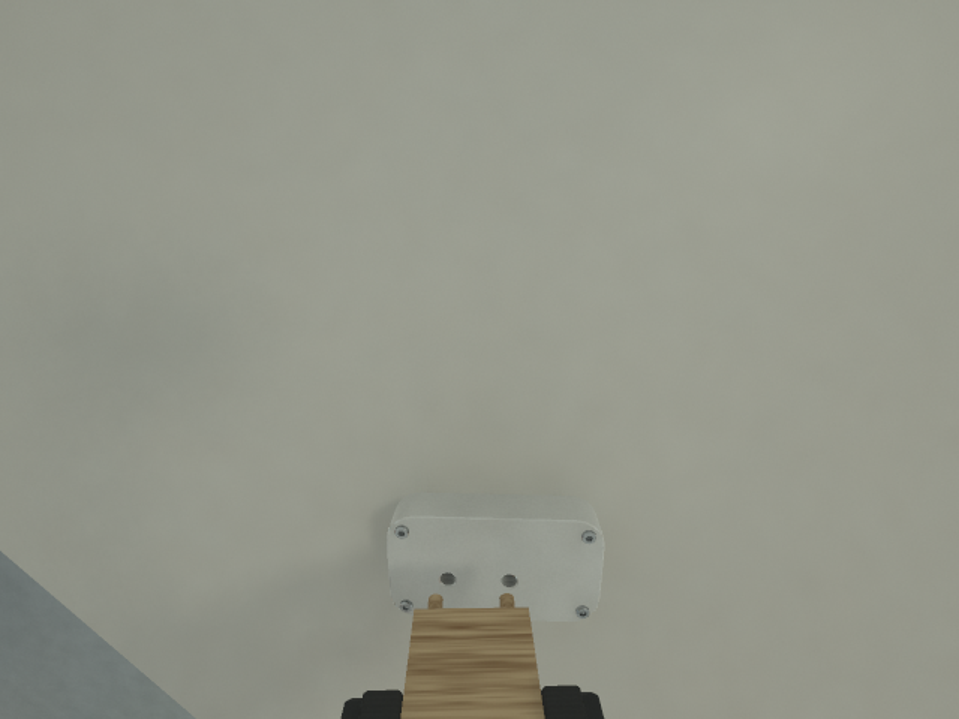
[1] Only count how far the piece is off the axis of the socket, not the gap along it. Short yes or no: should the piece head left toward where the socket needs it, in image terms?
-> No
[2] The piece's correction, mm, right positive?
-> 1.8 mm
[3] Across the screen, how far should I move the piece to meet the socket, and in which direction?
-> 1.8 mm to the right
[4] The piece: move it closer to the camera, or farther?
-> Farther
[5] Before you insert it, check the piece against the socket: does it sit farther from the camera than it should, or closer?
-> Closer
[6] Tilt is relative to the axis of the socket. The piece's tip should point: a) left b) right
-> b
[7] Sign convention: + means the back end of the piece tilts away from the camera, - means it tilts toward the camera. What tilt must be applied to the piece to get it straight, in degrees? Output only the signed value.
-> -3
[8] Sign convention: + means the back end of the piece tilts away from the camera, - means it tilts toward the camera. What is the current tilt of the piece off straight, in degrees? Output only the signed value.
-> +3
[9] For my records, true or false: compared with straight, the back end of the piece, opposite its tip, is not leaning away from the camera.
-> False
